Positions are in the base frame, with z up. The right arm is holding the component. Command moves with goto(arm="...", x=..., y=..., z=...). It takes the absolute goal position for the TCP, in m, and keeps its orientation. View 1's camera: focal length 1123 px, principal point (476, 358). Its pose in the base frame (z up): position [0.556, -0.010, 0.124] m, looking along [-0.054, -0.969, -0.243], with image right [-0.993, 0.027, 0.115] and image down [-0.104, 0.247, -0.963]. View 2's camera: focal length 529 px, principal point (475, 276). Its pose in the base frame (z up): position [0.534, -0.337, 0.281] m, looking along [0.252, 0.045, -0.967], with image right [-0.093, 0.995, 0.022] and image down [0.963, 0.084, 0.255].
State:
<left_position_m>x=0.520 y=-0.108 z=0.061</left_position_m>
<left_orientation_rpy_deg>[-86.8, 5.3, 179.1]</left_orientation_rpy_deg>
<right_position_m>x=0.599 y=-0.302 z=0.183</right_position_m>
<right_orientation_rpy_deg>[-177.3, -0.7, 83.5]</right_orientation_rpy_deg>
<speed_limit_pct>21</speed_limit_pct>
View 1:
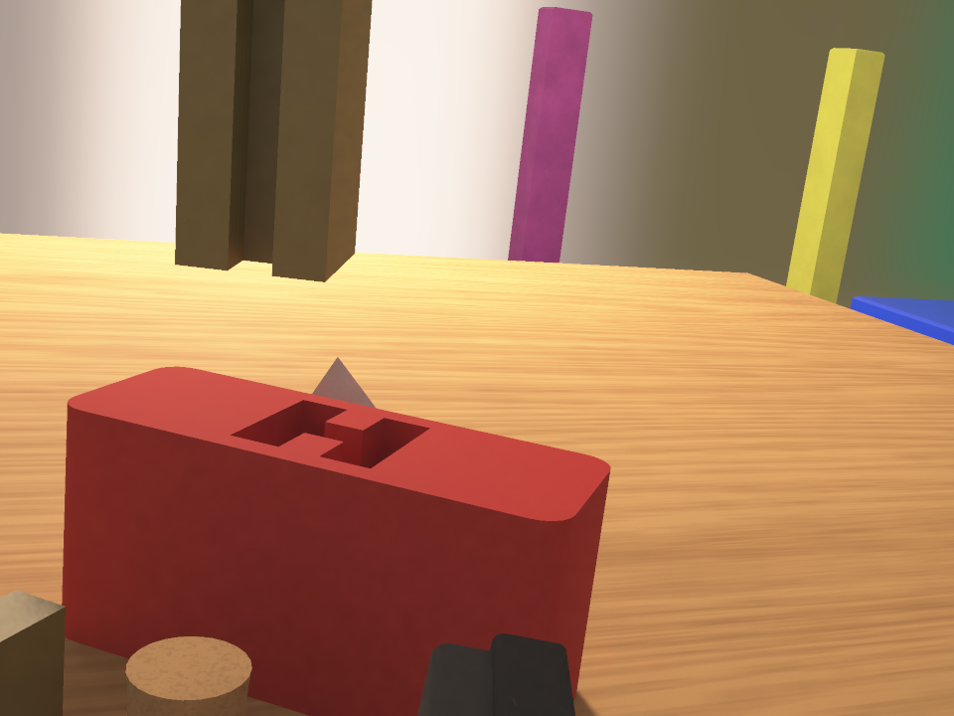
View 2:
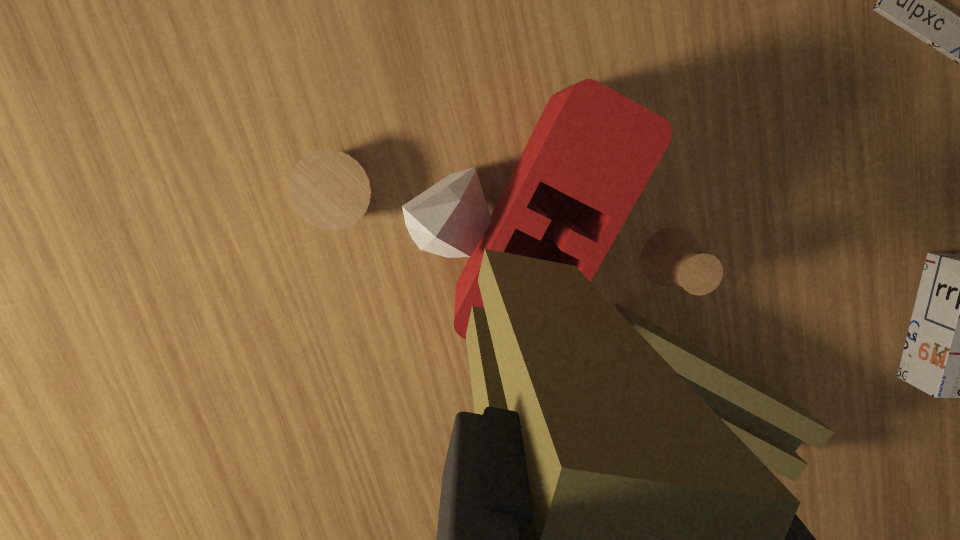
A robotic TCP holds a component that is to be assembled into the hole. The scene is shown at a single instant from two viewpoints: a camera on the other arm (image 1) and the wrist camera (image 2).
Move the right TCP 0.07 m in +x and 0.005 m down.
goto(arm="right", x=0.669, y=-0.302, z=0.178)
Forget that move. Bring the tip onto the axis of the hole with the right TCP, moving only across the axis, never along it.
goto(arm="right", x=0.577, y=-0.283, z=0.183)
